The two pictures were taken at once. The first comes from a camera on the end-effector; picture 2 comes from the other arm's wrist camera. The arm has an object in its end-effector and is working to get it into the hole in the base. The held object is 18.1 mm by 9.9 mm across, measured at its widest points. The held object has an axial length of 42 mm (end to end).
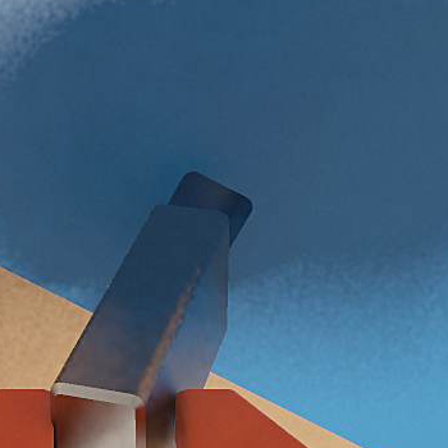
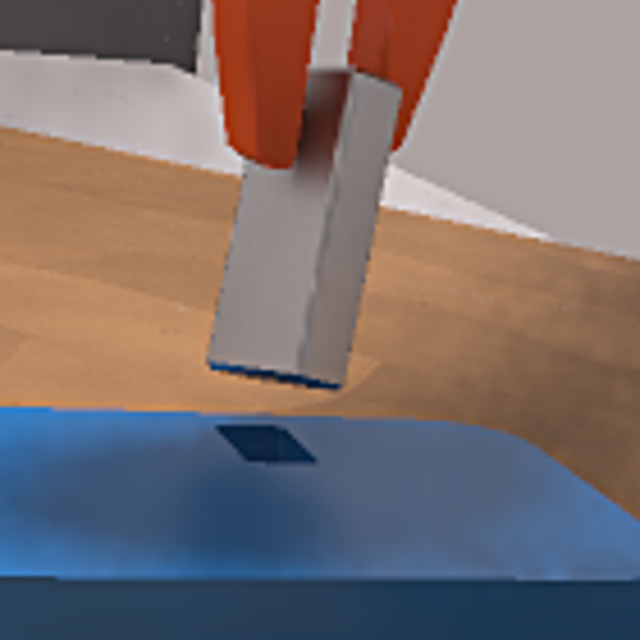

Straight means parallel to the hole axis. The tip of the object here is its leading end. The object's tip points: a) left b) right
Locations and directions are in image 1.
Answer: b
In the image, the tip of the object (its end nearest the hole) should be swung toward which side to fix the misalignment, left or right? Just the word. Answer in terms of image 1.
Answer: left
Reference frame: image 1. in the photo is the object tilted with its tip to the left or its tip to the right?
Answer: right
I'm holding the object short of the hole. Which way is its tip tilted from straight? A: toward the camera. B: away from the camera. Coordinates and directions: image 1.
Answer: A
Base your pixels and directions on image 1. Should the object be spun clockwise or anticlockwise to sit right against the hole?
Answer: clockwise
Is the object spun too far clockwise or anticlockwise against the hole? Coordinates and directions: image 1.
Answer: anticlockwise
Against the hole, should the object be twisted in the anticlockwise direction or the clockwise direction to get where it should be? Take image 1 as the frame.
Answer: clockwise
